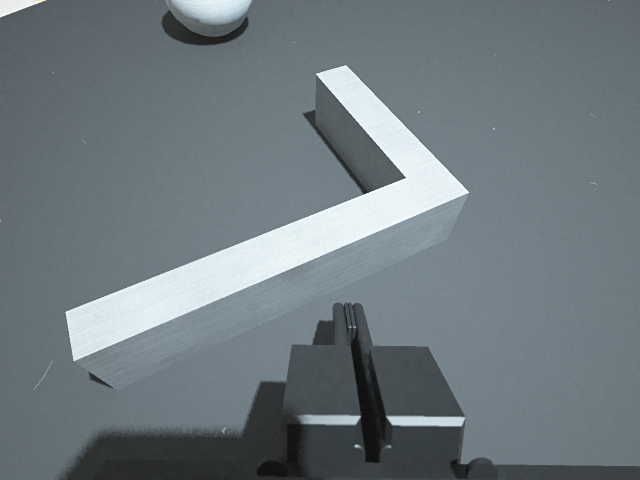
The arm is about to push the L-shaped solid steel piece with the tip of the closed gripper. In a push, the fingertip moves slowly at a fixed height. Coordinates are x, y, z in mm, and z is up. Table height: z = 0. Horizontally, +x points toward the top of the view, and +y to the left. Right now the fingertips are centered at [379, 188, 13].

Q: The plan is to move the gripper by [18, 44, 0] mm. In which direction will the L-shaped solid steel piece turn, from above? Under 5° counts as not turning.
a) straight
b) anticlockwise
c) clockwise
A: c
